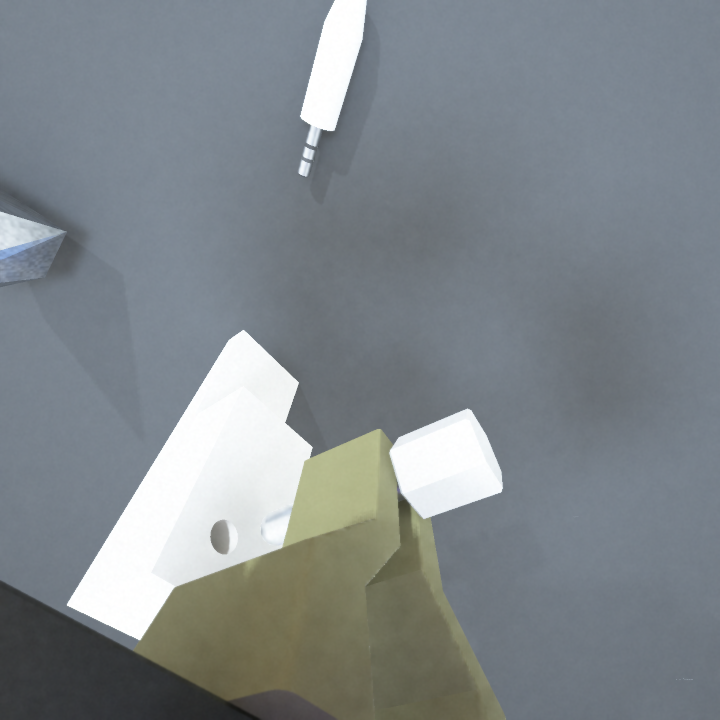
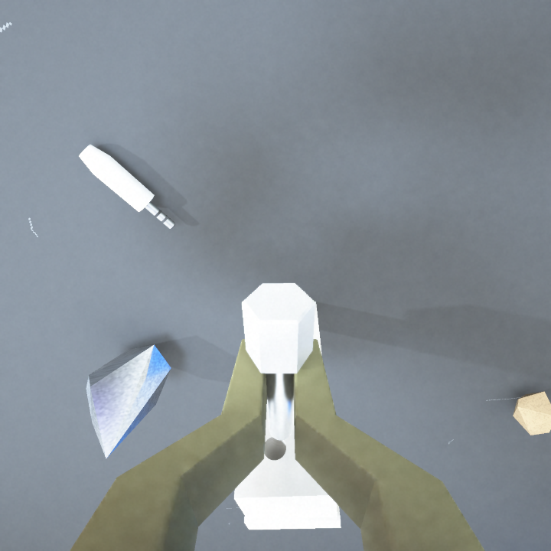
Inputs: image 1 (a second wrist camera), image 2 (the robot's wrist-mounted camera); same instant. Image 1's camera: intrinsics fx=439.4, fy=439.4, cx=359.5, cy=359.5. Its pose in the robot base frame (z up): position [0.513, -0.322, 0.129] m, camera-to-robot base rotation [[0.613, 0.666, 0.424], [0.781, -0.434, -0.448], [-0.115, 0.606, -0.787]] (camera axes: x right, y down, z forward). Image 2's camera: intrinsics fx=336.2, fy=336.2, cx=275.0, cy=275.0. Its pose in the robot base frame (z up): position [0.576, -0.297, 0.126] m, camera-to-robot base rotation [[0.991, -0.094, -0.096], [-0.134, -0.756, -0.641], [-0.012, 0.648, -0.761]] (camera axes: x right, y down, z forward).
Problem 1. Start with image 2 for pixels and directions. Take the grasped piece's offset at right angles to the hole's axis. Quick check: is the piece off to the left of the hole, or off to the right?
It's off to the right.

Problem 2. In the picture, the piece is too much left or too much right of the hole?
Too much right

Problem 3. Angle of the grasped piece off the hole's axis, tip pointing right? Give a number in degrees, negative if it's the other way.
-8

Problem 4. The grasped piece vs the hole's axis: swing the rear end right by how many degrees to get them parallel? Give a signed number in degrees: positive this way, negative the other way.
-8

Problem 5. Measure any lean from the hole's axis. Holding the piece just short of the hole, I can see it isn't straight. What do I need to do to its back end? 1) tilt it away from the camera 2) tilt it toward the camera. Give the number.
2

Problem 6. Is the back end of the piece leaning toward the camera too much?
No

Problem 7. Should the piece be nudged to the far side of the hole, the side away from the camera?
Yes
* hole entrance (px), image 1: [224, 536]
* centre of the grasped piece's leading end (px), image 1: [264, 532]
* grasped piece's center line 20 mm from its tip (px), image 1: [345, 501]
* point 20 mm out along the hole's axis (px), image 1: [290, 510]
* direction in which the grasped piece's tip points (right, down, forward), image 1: [-0.85, 0.42, 0.31]
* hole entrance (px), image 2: [274, 448]
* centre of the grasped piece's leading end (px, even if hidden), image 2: [280, 433]
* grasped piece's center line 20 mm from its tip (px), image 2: [280, 389]
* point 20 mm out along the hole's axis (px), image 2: [264, 416]
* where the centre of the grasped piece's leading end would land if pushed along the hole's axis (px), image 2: [284, 447]
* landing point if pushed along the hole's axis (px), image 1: [234, 543]

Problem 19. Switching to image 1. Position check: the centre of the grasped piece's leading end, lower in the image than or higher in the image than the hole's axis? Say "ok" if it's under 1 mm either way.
lower

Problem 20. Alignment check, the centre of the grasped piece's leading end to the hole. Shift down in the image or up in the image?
up

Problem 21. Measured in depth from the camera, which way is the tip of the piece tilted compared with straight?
Toward the camera
